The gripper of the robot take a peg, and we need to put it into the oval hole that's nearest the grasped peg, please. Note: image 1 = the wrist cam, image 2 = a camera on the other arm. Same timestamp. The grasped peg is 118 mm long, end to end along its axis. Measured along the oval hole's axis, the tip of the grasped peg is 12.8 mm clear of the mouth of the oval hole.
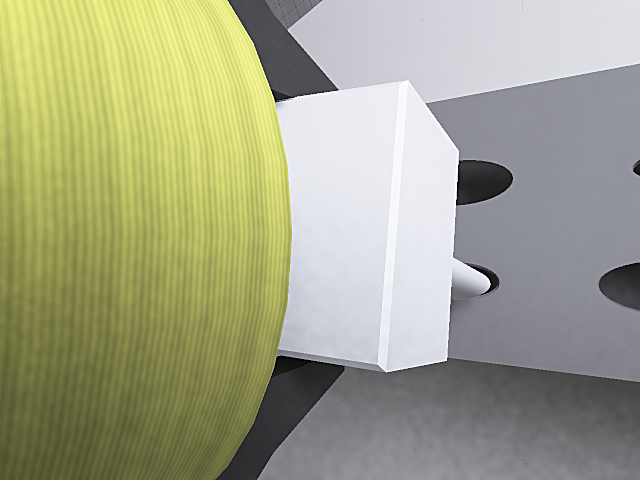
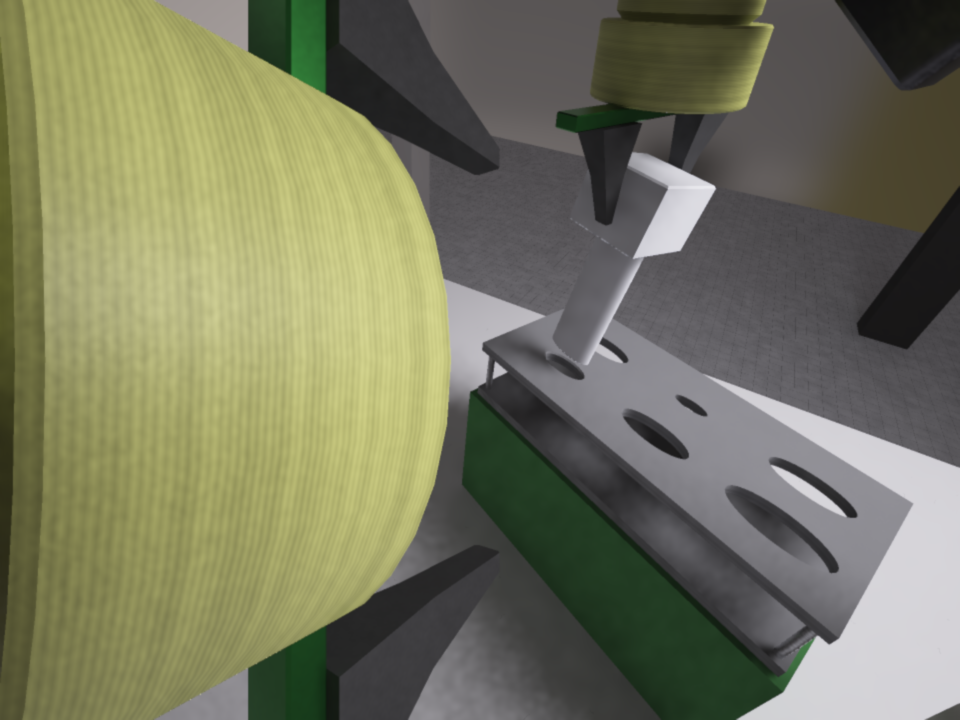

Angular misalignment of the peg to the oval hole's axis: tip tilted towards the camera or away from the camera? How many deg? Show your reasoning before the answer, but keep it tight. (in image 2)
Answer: If it were straight, the peg would be seen about 54° from end-on
It's seen about 57° from end-on
Its rear end leans 57 - 54 = 3° away from the camera, so its tip points towards the camera
=> 3° towards
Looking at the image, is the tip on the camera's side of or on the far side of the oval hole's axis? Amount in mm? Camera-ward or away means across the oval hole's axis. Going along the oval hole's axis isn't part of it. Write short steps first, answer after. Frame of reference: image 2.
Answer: Image 2: tip at (569, 351), oval hole at (564, 365)
Image 1: tip at (447, 282), oval hole at (456, 281)
Let g be the gap along the axis, d the offset away from image 2's camera, and s the offset to the right in image 2
s ≈ 0.9 mm
In image 2 it looks 9.7 mm out along the axis: 0.79 g + 0.62 d = 9.7
In image 1 it looks 0.1 mm across the axis (down is positive): -0.89 d - 0.45 s = 0.1
Solving: g = 12.7 mm, d = -0.6 mm
=> 0.6 mm to the camera's side
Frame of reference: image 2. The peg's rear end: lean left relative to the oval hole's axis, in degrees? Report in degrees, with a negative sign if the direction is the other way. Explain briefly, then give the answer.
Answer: Tip at (569, 351)
50 mm back along its center line: (600, 285)
If it were straight, that would be at (586, 283)
The difference has a component of 13.7 px right
At about 1.75 px/mm, that's 13.7 / 1.75 = 7.8 mm
Its rear end leans asin(7.8 / 50) = 9° that way, so its tip points left
=> -9
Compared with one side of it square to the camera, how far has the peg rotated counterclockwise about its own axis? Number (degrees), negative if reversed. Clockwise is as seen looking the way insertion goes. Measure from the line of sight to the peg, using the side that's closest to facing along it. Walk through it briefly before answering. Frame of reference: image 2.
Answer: Across its tip, its midline runs from (554, 338) to (584, 364)
Square to the camera, that would run from (549, 341) to (589, 360)
So it's rolled about 30° clockwise
=> -30
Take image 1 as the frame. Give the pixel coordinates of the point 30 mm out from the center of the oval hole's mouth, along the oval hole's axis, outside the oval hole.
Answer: (427, 283)
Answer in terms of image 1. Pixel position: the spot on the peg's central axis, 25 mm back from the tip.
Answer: (428, 275)
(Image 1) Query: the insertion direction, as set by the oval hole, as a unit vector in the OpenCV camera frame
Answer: [0.57, 0.05, 0.82]
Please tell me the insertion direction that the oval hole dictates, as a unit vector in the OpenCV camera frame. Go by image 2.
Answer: [-0.08, 0.77, 0.63]
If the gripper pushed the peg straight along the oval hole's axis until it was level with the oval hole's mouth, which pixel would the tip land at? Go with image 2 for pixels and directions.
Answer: (565, 365)
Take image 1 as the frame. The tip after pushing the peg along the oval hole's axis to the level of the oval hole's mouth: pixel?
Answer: (458, 281)
